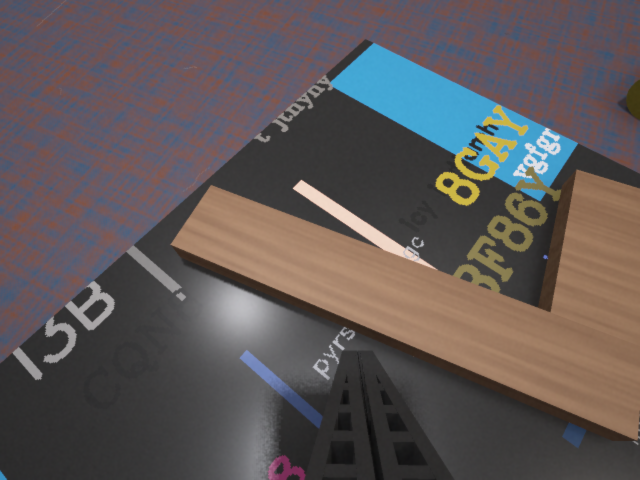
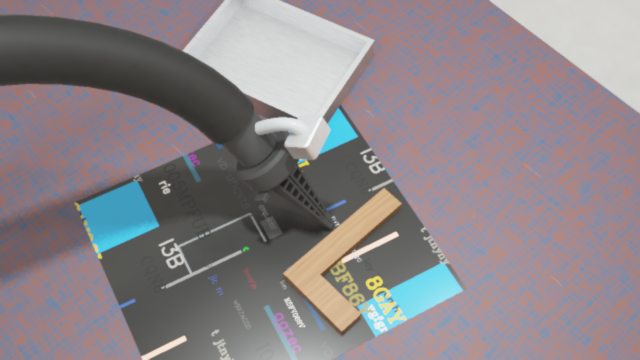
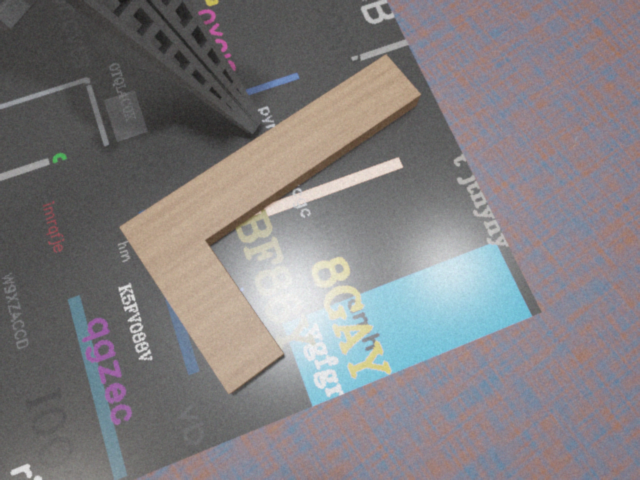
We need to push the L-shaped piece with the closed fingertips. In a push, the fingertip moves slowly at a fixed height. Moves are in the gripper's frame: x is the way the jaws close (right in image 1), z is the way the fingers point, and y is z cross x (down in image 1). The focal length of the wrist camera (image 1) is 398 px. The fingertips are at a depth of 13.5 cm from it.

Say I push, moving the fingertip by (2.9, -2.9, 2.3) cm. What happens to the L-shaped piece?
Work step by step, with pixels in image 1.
The push goes from (357, 356) to (429, 256).
In image 1, it goes mostly up.
The center of mass is at (449, 285).
The push's line passes left of the center of mass.
Pushing up, left of the center of mass, turns it clockwise.
Answer: It slides, and turns clockwise by about 10° (seen from above).
